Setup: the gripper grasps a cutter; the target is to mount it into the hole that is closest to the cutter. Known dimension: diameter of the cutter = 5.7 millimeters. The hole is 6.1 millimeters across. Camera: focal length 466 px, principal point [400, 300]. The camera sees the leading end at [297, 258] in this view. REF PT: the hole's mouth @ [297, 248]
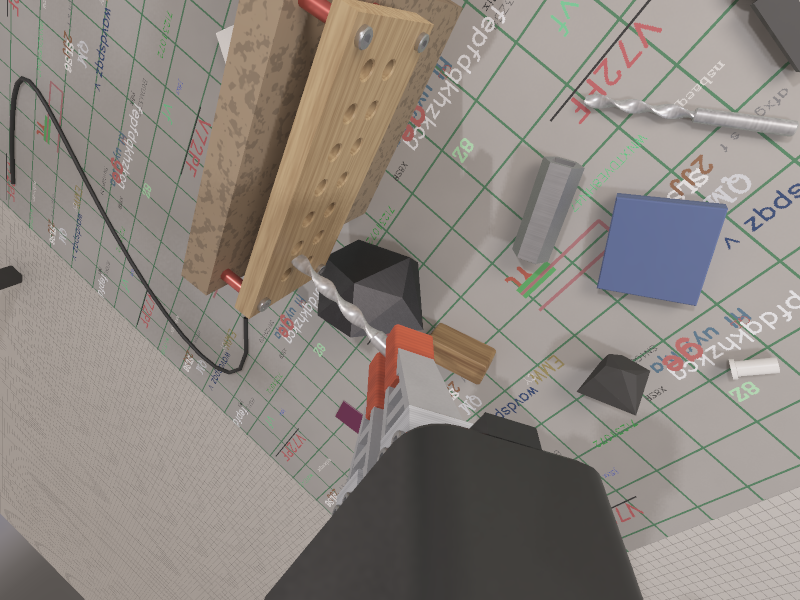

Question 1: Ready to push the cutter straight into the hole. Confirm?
Not yet. Tilt the cutter's rear end 7° up in the image and 7° away from the camera, pivoting on its leading end. Shift the cutter 3.1 mm up in the image and 0.5 mm toward the camera. Then slide it straight in.
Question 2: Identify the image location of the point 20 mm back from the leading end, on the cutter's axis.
[332, 293]
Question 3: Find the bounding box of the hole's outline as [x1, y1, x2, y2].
[291, 241, 303, 254]
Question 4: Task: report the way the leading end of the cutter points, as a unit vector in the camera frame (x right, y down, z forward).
[-0.70, -0.66, 0.26]
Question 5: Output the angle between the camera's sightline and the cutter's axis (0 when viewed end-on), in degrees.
63°
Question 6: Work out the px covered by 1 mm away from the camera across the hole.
1.0
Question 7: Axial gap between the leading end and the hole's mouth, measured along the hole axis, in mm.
2.2 mm
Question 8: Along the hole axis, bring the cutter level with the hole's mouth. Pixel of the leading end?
[292, 255]
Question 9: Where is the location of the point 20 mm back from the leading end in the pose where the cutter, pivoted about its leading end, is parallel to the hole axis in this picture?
[338, 290]
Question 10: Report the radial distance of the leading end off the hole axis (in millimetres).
3.2 mm
